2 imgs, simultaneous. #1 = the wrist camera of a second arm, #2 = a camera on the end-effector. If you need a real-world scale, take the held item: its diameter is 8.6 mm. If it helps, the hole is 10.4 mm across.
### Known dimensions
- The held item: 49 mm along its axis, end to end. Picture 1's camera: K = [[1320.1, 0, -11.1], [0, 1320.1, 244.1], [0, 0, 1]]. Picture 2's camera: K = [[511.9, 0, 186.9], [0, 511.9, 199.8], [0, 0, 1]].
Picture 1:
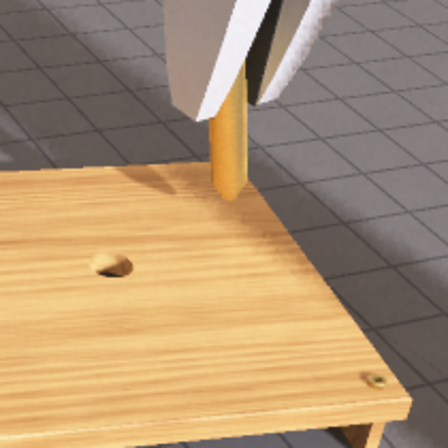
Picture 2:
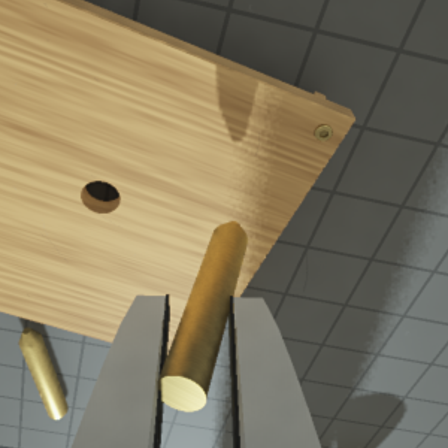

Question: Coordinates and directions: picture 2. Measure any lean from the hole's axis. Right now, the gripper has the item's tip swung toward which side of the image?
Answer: Right
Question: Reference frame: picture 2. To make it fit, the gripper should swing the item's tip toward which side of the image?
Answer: Left
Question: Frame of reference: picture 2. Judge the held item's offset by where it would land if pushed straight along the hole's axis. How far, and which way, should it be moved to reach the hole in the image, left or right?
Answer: 34 mm left
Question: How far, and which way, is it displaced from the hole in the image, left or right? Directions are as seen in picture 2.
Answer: 34 mm right
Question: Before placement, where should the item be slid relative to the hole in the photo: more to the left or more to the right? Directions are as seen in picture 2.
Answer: It should be slid more to the left.
